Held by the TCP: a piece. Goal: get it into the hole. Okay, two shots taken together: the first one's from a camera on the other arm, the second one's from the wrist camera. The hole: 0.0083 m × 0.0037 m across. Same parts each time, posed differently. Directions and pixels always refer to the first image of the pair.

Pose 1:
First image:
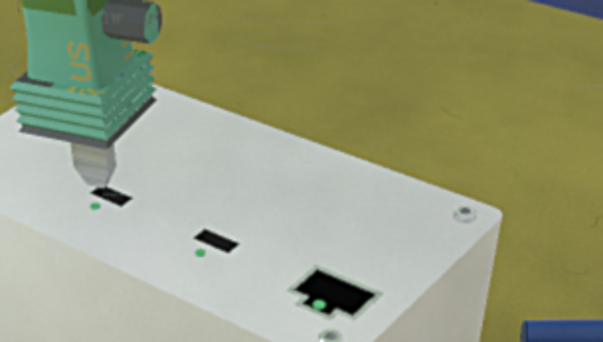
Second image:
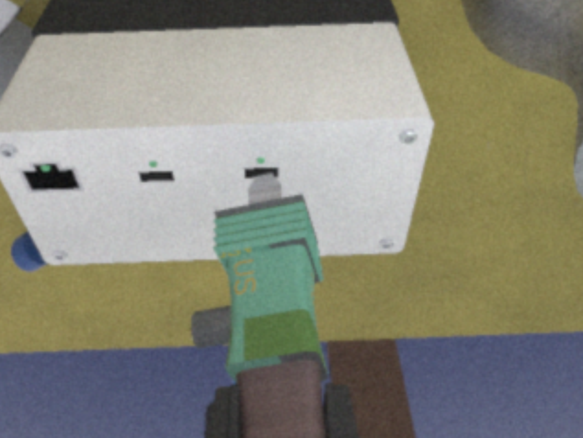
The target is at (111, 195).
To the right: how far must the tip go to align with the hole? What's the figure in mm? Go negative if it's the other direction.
+2
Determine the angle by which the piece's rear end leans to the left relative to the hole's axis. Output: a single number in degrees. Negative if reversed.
+1.0
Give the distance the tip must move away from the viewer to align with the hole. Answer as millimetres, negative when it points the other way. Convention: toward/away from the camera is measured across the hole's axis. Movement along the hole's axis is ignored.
+1
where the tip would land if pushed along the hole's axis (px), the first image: (99, 200)

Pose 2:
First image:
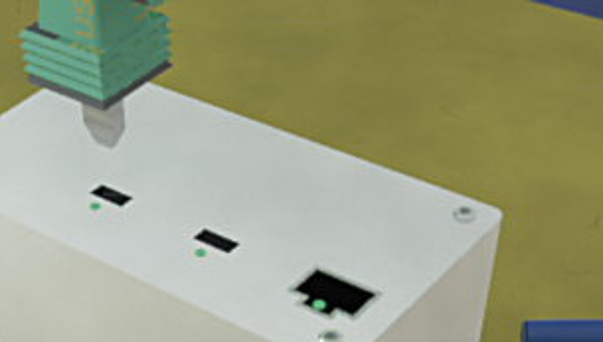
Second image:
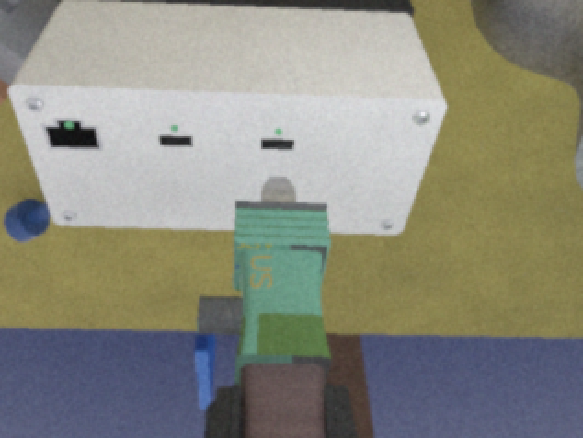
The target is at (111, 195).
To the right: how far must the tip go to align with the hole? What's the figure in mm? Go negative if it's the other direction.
0
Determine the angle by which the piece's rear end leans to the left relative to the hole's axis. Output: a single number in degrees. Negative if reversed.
-0.1
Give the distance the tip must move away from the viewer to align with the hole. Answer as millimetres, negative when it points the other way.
0
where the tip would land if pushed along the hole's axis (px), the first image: (111, 195)

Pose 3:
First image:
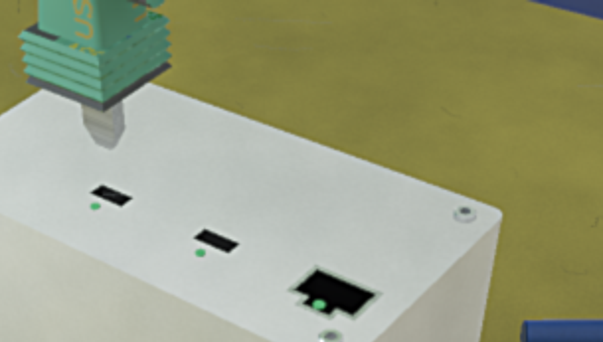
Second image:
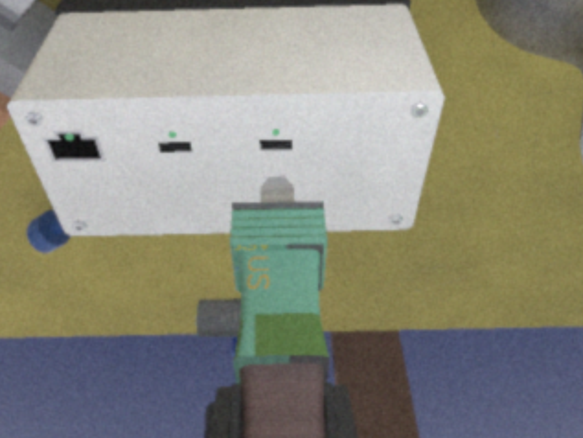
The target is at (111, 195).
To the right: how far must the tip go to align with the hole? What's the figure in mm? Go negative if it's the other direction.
0
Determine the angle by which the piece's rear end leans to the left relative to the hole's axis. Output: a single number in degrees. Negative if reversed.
0.0
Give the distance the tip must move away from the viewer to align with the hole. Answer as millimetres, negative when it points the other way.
0
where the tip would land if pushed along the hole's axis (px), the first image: (111, 195)

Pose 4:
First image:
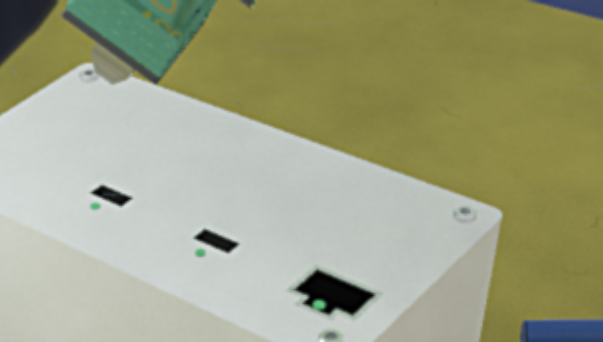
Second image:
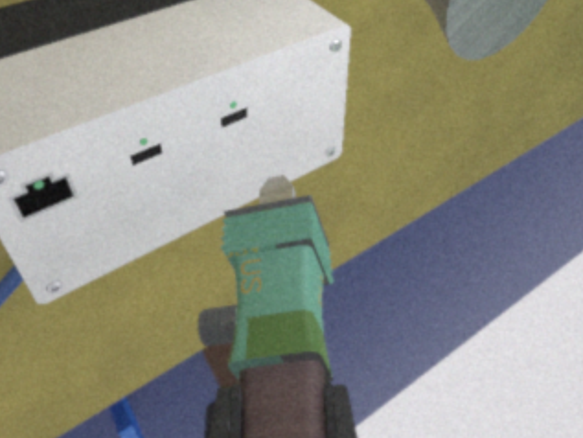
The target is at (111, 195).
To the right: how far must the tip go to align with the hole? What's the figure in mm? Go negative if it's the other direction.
-1
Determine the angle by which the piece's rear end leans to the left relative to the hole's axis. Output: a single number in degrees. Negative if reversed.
-23.3
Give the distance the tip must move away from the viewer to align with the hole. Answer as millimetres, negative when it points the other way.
+3
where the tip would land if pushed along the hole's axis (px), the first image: (118, 204)

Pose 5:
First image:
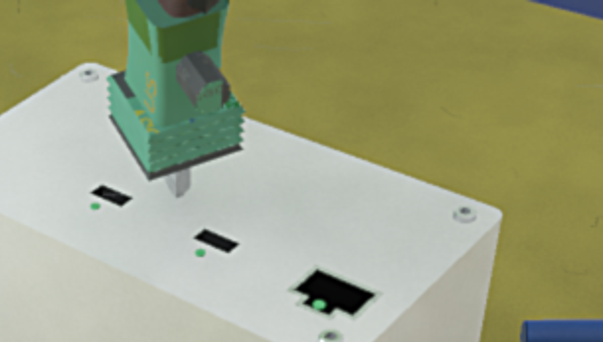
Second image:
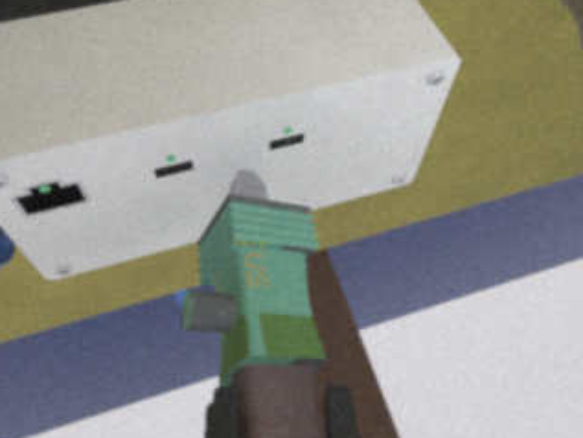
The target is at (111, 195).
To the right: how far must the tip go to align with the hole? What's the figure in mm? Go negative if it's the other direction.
-12
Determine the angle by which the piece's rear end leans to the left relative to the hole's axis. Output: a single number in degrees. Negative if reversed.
-1.9
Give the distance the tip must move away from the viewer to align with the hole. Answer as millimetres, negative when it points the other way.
+1
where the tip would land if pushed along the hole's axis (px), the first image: (175, 194)

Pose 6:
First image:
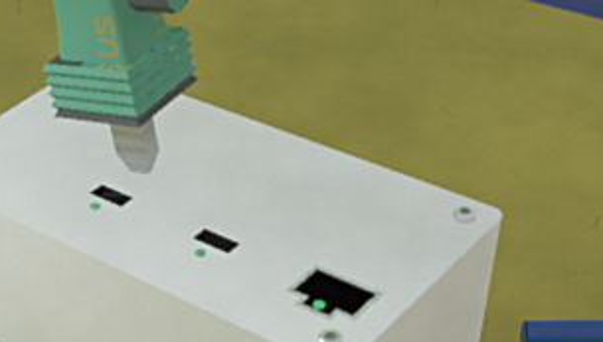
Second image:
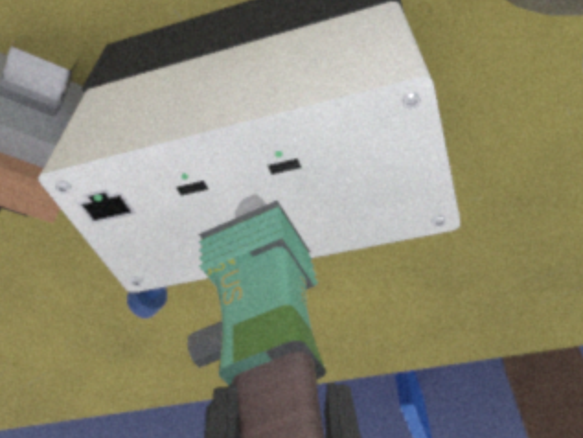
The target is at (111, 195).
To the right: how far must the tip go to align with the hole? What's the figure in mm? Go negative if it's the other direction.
-6
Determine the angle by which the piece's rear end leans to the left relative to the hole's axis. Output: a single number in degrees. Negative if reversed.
+6.6
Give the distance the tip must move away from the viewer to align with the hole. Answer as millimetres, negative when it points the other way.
+6
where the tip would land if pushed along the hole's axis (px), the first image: (144, 211)
